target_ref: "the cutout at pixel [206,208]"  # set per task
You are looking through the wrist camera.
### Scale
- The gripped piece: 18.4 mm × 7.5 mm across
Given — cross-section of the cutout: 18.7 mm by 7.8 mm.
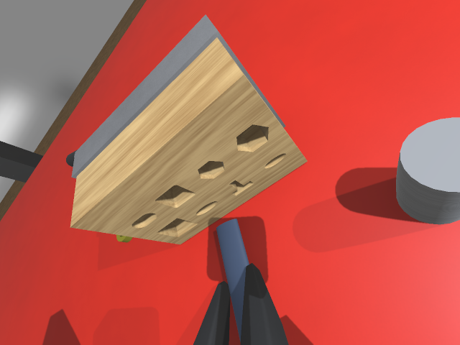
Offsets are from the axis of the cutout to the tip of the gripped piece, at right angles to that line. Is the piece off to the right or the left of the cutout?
It's off to the right.
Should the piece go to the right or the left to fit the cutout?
It should go to the left.
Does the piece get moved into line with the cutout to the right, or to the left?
left
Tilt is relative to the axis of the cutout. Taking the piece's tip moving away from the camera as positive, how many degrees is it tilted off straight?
-3°
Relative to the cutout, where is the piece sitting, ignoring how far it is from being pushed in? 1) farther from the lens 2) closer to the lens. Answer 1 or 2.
1
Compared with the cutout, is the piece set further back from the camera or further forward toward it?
Further back
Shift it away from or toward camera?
Toward
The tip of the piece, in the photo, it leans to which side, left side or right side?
right
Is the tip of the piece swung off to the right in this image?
Yes.
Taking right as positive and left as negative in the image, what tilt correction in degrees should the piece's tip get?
-5°
